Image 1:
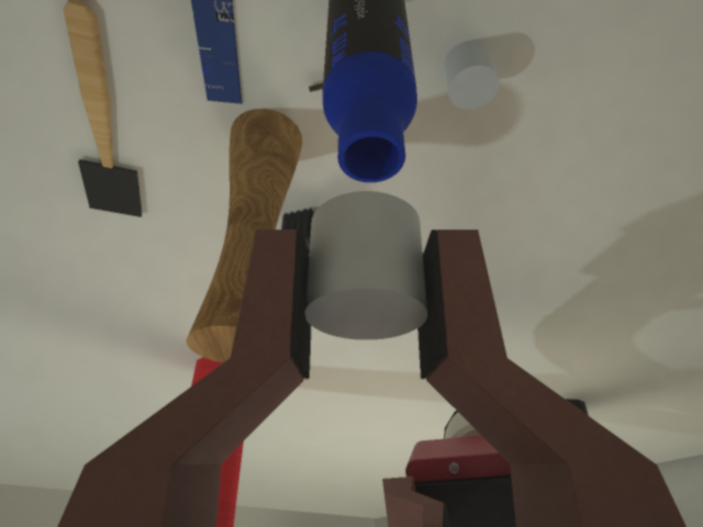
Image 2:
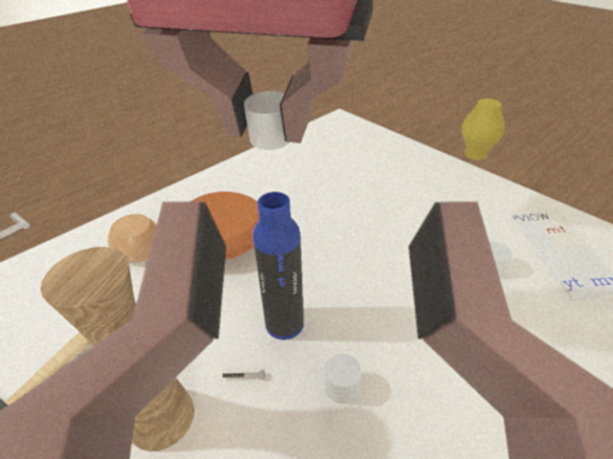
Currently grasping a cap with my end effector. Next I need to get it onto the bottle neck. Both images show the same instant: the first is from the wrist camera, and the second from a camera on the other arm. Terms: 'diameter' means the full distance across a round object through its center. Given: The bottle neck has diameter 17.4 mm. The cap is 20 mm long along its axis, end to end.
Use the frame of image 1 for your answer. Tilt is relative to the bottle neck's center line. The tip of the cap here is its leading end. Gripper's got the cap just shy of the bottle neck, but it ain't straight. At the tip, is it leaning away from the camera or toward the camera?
Toward
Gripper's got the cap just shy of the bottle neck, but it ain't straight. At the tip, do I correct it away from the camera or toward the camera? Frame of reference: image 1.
Away
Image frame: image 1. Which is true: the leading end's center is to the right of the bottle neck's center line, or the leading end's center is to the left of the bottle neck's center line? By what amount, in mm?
left, 2 mm
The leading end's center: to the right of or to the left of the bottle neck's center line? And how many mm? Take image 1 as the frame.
left, 2 mm
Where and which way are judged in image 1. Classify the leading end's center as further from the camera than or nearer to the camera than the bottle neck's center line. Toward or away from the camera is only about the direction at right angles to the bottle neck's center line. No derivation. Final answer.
nearer
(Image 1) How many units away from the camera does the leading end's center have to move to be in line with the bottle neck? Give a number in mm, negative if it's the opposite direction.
10
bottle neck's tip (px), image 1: (371, 159)
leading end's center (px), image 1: (365, 225)
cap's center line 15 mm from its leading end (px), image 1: (365, 293)
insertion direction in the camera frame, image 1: [0.00, -0.81, 0.59]
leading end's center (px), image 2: (271, 138)
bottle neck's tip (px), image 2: (273, 200)
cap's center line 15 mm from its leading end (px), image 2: (267, 111)
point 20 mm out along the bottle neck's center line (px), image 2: (270, 168)
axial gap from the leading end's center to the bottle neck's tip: 31 mm
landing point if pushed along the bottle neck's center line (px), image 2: (275, 188)
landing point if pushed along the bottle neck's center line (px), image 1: (363, 125)
